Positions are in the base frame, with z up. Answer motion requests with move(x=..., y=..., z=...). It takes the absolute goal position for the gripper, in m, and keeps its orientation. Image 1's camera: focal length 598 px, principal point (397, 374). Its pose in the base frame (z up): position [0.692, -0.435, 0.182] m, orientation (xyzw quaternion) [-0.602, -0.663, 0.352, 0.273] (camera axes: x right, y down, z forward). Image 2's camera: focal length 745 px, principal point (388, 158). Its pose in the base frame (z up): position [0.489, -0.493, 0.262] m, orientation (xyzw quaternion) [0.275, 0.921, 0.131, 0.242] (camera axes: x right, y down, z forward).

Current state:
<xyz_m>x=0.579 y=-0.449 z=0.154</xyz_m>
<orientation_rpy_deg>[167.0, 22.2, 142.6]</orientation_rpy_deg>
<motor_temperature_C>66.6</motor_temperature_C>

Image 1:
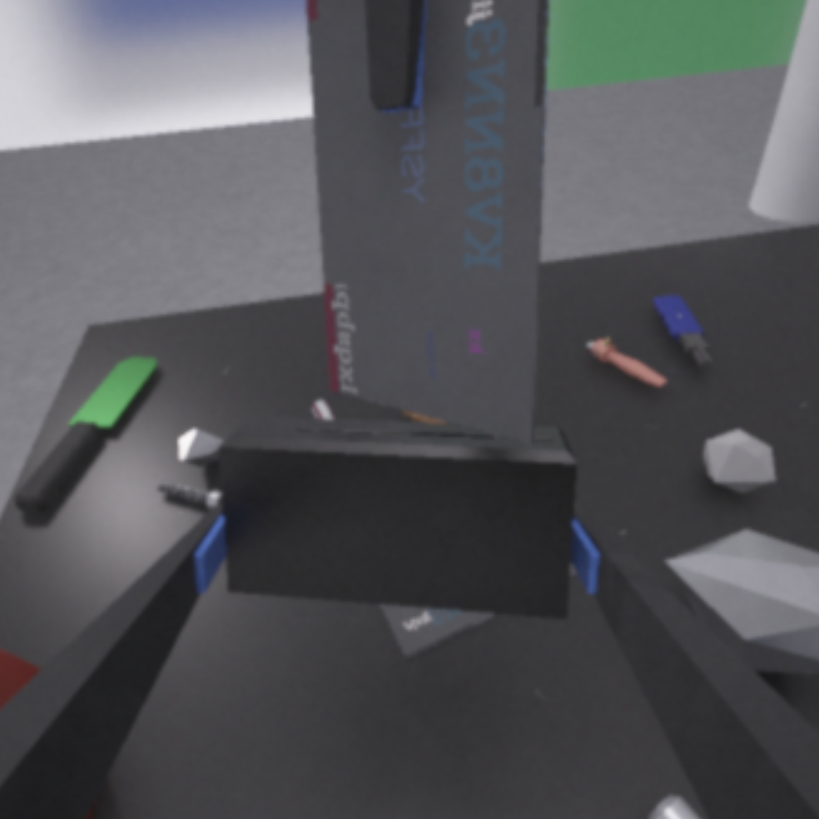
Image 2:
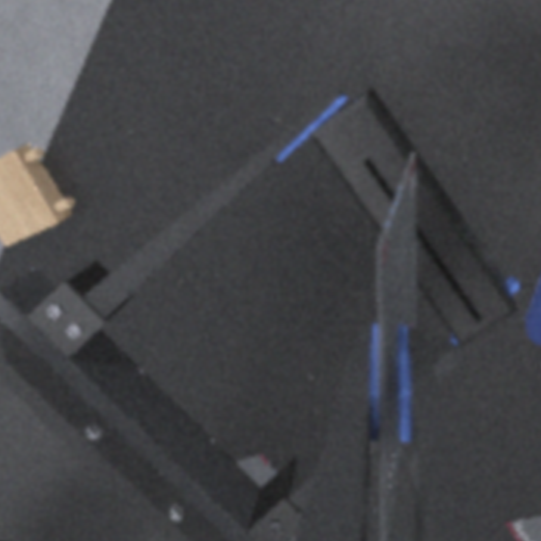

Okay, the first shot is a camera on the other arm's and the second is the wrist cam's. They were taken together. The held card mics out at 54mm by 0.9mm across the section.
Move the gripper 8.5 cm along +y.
move(x=0.579, y=-0.364, z=0.154)

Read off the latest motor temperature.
66.6 C
